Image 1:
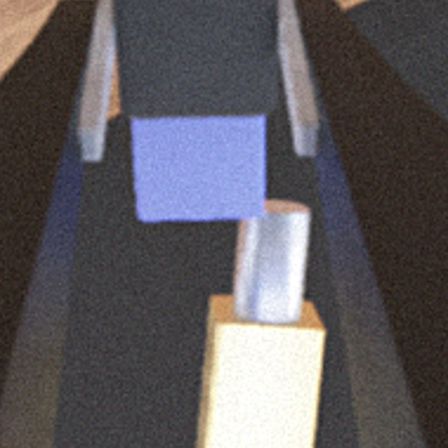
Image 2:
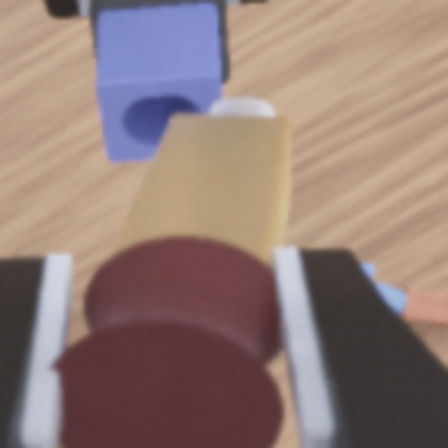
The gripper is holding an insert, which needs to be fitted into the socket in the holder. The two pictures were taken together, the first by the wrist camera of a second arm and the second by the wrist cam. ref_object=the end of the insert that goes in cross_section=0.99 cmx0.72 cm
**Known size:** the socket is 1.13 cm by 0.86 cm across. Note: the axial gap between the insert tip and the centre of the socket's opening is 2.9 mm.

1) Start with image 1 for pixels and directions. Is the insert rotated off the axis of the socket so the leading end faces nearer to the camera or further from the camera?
Further

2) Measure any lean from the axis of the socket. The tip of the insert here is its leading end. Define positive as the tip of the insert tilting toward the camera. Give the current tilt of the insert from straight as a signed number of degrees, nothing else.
-23.3

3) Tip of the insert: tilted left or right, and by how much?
Right by 5.3°

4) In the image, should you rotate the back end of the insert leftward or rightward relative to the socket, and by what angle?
Rightward, 5.3°

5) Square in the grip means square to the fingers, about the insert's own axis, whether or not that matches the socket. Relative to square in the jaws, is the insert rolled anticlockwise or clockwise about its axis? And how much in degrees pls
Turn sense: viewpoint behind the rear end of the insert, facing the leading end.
0.4° clockwise
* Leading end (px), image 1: [276, 206]
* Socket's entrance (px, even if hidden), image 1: [199, 188]
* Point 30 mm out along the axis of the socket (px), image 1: [203, 344]
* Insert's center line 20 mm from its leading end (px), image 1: [262, 342]
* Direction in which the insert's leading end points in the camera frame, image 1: [0.09, -0.99, -0.06]
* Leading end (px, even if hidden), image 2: [240, 123]
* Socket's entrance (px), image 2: [162, 120]
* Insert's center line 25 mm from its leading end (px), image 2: [223, 184]
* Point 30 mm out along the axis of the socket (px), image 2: [165, 276]
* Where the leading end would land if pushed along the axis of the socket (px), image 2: [239, 110]
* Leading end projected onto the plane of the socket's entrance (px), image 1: [276, 190]
